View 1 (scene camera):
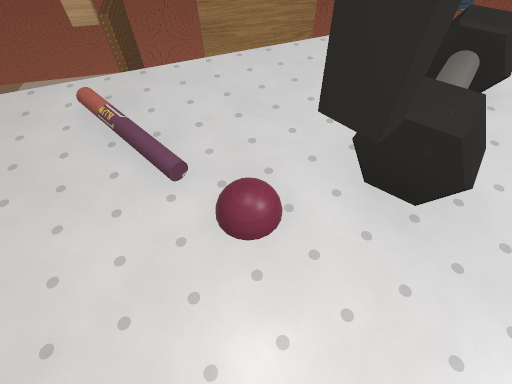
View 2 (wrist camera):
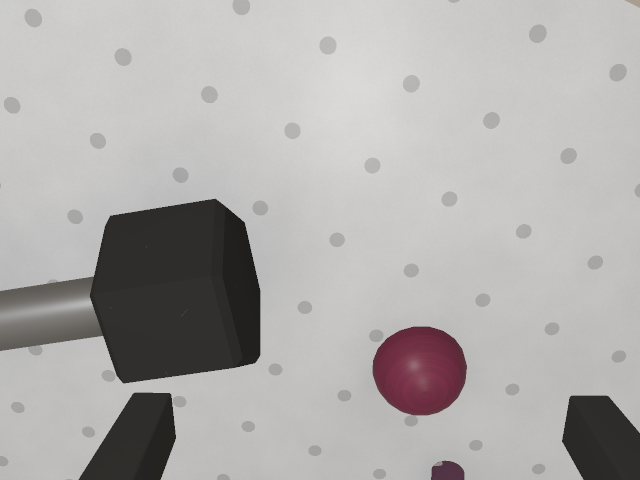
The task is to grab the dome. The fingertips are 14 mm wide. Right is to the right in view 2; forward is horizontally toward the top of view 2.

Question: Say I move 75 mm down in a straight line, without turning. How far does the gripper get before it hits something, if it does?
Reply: About 56 mm
